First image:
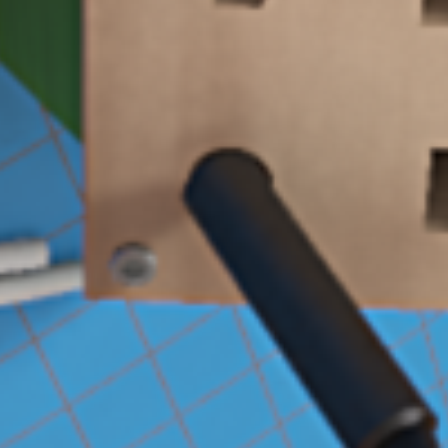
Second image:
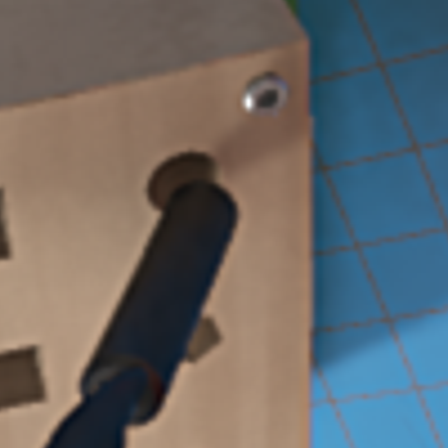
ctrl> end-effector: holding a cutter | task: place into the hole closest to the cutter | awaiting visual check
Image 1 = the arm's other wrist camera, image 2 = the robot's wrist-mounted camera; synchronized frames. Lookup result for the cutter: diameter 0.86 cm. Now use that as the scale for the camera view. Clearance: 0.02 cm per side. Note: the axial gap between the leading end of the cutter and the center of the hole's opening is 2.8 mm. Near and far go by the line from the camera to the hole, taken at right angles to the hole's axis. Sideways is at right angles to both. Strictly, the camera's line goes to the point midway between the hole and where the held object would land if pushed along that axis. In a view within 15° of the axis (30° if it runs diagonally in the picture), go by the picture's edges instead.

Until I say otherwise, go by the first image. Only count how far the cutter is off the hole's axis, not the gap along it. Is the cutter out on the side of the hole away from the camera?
No

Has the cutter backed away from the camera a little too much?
No

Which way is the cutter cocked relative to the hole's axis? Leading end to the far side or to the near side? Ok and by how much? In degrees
Near side, 12 degrees

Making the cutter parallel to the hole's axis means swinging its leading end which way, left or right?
Right
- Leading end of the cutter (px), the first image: [216, 179]
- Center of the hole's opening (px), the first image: [230, 184]
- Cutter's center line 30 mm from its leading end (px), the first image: [353, 379]
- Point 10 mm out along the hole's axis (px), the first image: [229, 235]
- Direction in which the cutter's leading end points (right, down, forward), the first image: [-0.42, -0.50, 0.76]
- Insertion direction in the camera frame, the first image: [0.02, -0.35, 0.94]
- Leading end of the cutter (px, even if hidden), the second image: [203, 210]
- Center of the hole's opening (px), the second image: [184, 184]
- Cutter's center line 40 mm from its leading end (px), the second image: [117, 401]
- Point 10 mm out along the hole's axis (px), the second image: [207, 235]
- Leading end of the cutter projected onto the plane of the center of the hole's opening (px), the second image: [197, 196]
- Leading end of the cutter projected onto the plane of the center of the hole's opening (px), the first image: [217, 166]

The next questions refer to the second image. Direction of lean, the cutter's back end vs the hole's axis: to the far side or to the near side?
Near side
